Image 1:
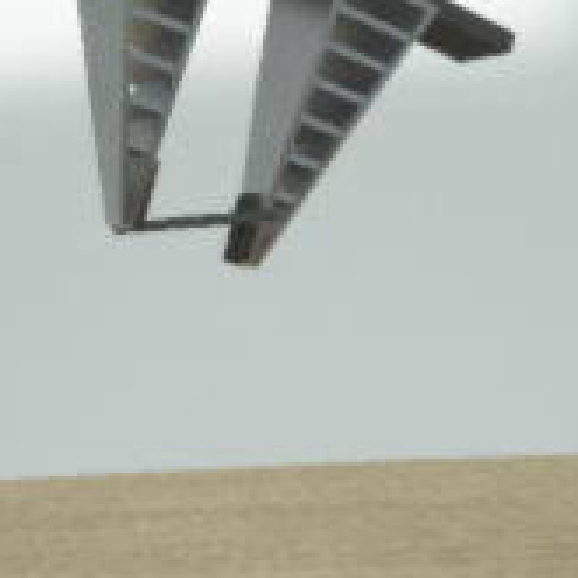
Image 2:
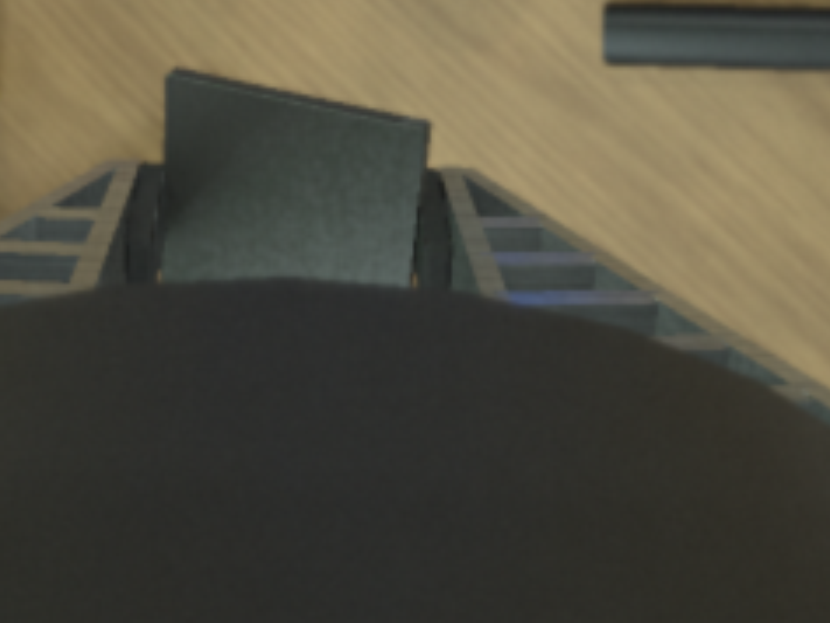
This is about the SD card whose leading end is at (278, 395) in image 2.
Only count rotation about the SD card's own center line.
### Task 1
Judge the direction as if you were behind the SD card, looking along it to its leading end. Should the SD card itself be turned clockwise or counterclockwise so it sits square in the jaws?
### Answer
Counterclockwise
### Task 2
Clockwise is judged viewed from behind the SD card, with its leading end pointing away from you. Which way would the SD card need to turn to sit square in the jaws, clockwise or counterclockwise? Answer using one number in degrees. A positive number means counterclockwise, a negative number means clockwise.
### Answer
20
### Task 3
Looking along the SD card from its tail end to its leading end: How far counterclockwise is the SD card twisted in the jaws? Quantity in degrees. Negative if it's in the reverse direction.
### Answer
-20
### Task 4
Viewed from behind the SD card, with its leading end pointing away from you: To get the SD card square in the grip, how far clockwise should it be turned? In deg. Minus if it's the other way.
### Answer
-20
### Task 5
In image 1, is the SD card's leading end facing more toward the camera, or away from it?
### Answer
Toward
